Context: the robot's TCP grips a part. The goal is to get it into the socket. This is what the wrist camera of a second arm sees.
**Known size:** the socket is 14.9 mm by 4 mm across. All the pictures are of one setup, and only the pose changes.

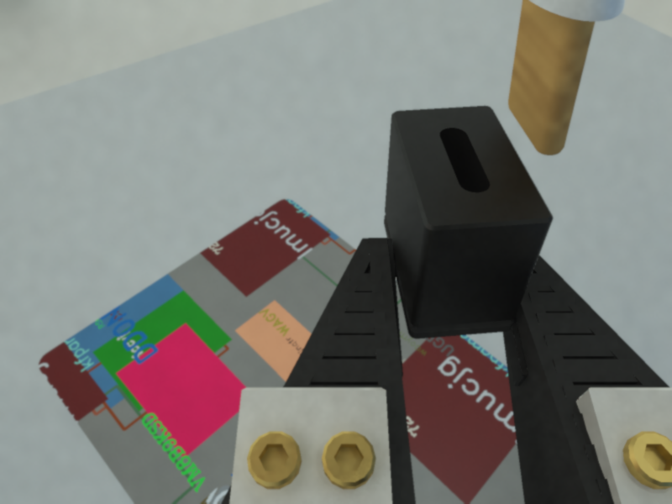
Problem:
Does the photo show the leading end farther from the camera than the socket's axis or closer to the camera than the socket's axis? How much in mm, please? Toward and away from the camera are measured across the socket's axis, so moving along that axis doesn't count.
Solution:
farther, 7 mm
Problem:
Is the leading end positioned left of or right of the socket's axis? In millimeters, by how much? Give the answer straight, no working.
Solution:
right, 8 mm
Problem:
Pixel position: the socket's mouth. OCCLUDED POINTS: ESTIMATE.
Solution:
(463, 157)
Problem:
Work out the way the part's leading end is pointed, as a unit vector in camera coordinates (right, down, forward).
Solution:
[0.11, 0.69, 0.72]

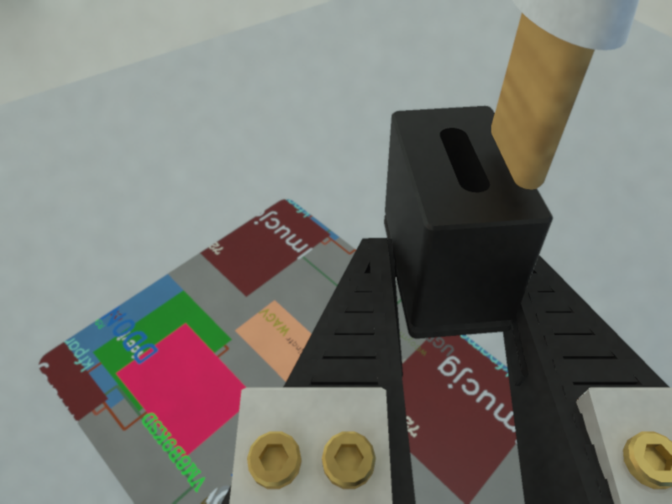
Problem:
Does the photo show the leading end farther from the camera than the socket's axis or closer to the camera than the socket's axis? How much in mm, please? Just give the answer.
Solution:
closer, 1 mm
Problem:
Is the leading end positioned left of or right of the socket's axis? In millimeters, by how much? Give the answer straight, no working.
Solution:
right, 6 mm
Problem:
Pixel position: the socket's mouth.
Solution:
(463, 157)
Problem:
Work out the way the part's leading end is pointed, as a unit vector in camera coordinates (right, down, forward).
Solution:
[-0.02, 0.70, 0.71]

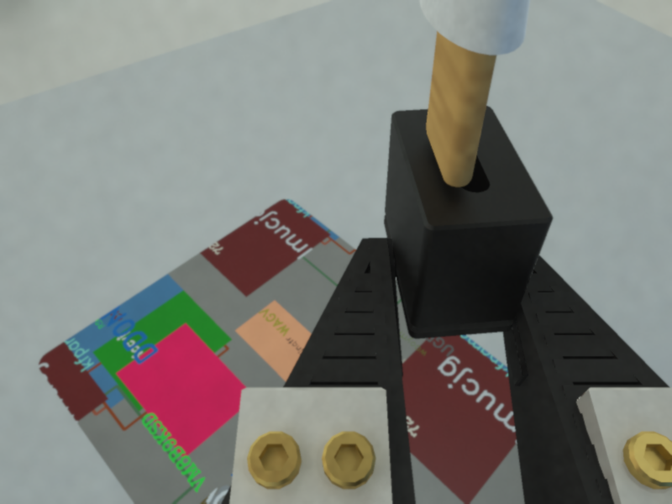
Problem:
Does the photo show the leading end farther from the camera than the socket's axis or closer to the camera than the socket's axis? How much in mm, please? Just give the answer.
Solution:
closer, 2 mm
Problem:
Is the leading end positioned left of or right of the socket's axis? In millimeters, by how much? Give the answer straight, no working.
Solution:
left, 2 mm
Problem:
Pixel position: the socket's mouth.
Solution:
(463, 157)
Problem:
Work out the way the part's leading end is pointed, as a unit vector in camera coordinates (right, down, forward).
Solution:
[0.03, 0.69, 0.72]

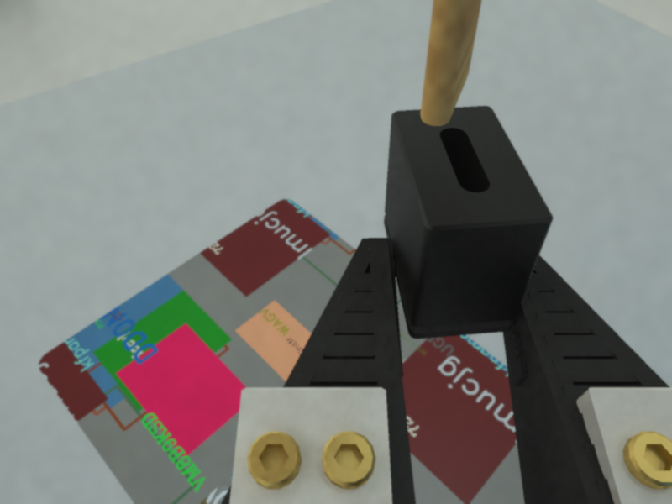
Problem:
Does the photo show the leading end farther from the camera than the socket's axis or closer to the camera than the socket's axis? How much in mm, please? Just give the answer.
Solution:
closer, 2 mm
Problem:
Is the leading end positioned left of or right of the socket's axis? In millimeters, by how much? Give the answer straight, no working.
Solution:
left, 4 mm
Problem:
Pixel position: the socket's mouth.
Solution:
(463, 157)
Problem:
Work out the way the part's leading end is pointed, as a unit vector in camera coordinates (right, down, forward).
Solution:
[0.01, 0.70, 0.72]

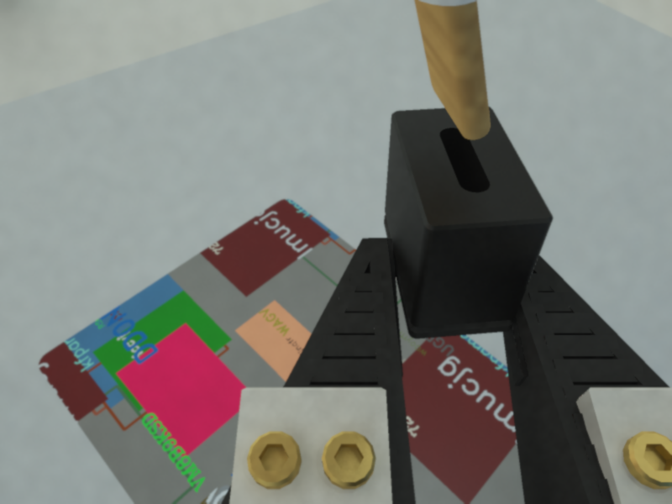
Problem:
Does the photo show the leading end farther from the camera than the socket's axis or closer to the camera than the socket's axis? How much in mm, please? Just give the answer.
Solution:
0 mm
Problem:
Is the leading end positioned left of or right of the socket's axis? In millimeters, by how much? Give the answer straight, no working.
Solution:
left, 2 mm
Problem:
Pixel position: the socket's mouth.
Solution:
(463, 157)
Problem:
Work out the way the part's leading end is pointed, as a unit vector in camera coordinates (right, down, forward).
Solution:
[0.31, 0.59, 0.74]

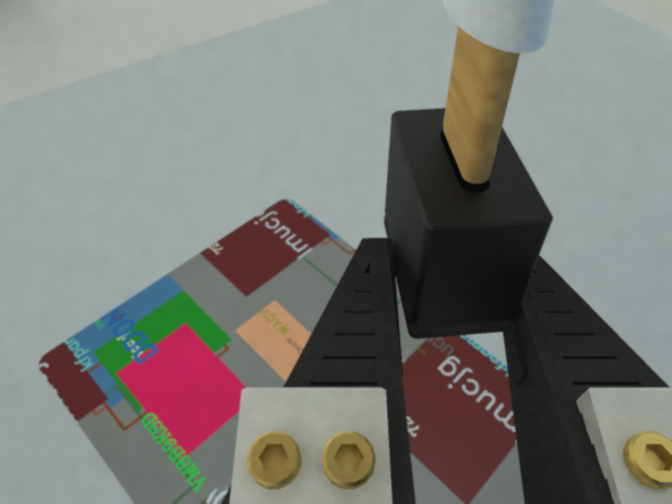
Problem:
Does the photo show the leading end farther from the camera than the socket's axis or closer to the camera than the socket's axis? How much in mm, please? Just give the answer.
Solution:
0 mm
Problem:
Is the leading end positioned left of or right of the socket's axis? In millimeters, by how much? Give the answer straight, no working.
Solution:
0 mm
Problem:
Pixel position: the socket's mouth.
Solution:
(463, 157)
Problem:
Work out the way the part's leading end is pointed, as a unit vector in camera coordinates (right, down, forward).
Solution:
[0.01, 0.70, 0.72]

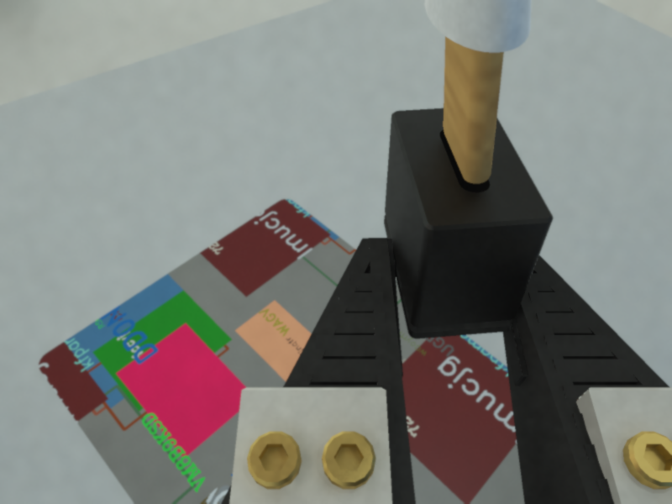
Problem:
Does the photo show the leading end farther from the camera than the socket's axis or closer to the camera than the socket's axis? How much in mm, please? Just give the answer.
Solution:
0 mm
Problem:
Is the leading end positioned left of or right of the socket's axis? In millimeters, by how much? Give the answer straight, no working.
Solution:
0 mm
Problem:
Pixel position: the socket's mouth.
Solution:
(463, 157)
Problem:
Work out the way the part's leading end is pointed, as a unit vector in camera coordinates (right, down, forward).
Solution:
[0.12, 0.70, 0.71]

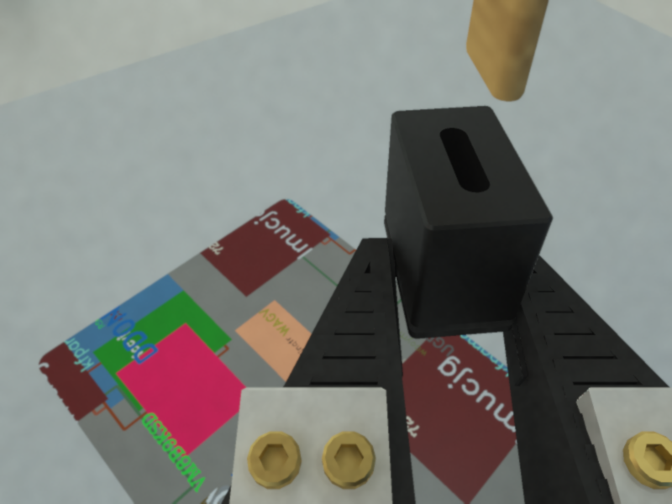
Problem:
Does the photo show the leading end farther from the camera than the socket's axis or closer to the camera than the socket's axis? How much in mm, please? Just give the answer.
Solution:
closer, 1 mm
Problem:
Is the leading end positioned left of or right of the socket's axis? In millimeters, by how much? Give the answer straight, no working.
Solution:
right, 1 mm
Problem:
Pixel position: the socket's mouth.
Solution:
(463, 157)
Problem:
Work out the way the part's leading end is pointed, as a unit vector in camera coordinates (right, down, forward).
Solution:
[0.01, 0.70, 0.72]
